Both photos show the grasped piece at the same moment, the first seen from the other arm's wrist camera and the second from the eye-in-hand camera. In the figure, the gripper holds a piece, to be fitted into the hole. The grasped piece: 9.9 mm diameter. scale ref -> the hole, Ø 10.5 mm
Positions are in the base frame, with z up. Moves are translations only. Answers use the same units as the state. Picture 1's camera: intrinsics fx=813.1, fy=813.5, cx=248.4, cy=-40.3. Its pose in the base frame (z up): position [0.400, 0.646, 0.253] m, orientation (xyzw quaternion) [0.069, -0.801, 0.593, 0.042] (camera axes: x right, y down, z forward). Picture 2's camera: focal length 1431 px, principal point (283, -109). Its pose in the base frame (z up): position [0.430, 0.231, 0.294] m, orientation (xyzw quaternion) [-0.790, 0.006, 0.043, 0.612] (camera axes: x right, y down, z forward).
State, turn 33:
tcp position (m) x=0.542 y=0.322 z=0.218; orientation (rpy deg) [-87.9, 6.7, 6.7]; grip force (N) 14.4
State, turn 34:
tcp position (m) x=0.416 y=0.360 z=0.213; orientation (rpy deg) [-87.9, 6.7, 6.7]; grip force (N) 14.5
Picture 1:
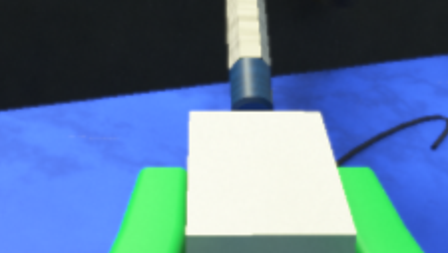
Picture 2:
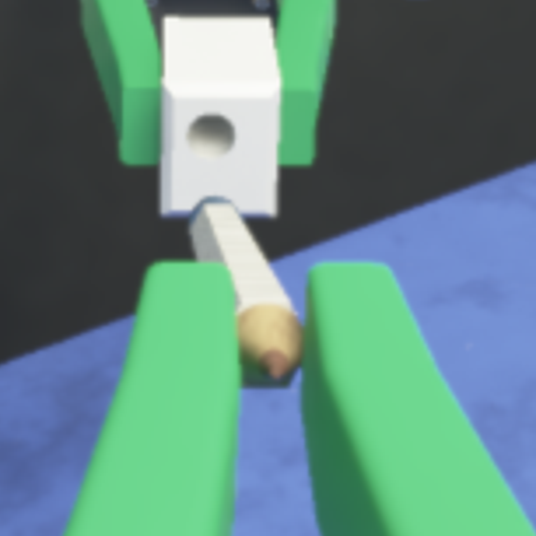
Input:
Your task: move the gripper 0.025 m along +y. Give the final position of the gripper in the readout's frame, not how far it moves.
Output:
x=0.416 y=0.385 z=0.213
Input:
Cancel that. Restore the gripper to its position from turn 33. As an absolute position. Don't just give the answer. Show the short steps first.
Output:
Now at x=0.416 y=0.360 z=0.213
Move by x=0.126 y=-0.038 z=0.005
x: 0.416 + 0.126 = 0.542
y: 0.360 - 0.038 = 0.322
z: 0.213 + 0.005 = 0.218
Answer: x=0.542 y=0.322 z=0.218
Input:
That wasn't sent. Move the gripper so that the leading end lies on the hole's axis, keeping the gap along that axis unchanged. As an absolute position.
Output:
x=0.416 y=0.360 z=0.218
